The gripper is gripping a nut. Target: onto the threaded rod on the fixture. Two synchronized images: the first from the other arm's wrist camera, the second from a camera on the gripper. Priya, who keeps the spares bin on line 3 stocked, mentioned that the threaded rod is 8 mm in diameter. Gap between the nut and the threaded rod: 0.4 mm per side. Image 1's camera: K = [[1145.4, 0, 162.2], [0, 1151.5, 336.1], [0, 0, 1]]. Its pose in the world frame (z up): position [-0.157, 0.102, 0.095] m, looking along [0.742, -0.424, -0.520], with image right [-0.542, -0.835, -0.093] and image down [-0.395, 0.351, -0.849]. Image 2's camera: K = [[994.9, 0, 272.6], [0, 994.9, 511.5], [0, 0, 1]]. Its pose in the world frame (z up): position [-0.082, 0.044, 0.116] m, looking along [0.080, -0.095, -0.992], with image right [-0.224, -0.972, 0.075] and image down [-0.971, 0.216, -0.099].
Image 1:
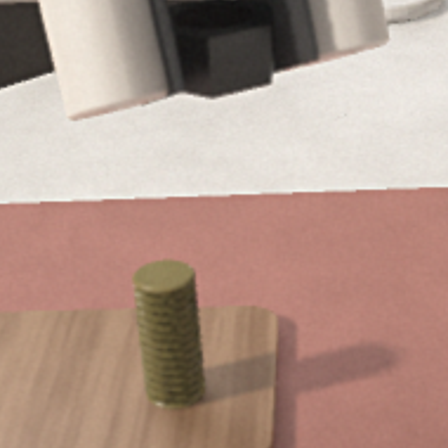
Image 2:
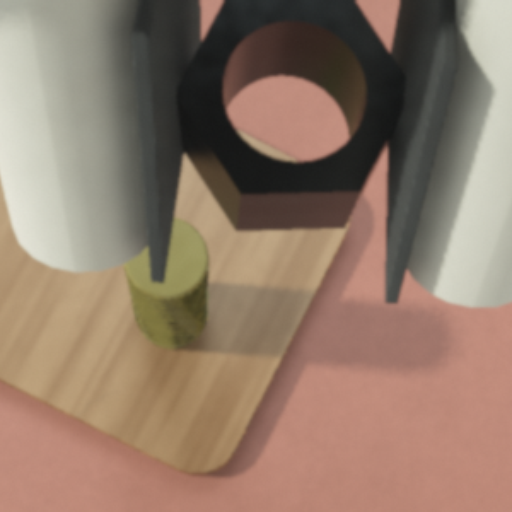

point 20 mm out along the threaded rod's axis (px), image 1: (147, 118)
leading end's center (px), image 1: (216, 75)
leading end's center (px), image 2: (284, 139)
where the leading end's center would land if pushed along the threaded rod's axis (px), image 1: (229, 256)
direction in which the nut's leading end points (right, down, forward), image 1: [0.07, 0.83, 0.55]
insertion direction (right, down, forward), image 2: [-0.07, 0.10, 0.99]
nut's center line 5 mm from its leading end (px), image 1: (214, 32)

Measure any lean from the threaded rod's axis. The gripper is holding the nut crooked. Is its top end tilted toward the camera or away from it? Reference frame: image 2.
toward
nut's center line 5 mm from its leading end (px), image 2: (292, 104)
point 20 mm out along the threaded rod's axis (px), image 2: (157, 156)
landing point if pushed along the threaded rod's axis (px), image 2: (262, 259)
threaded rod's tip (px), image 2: (166, 256)
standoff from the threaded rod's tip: 23.2 mm
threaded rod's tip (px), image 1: (163, 273)
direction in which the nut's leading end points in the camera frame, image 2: [-0.08, 0.06, 0.99]

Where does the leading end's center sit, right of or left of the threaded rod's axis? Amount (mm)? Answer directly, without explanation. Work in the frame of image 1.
right, 8.3 mm

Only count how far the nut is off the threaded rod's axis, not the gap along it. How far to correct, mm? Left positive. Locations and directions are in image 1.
8.3 mm
